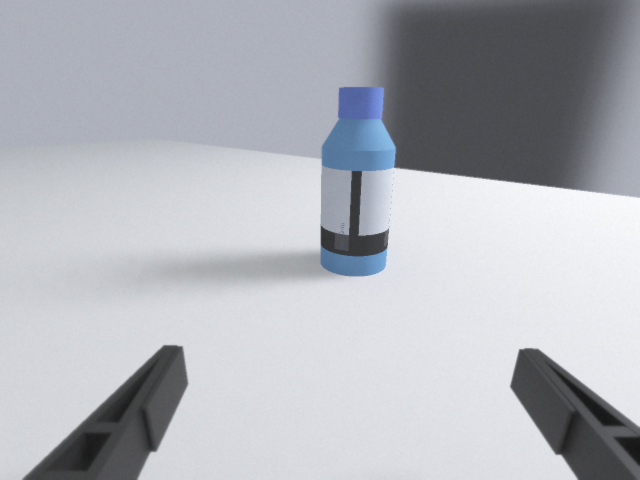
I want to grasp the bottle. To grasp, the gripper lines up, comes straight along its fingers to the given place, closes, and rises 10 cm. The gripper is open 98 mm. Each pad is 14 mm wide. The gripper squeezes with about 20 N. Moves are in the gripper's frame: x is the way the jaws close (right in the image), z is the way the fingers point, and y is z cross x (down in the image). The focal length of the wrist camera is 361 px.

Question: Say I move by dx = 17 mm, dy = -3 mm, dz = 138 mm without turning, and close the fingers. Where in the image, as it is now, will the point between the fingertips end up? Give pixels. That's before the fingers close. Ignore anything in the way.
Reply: [359, 220]

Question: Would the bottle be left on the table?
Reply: Yes.

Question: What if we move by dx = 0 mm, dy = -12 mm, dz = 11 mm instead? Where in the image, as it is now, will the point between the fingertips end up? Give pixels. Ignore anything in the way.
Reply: [349, 312]
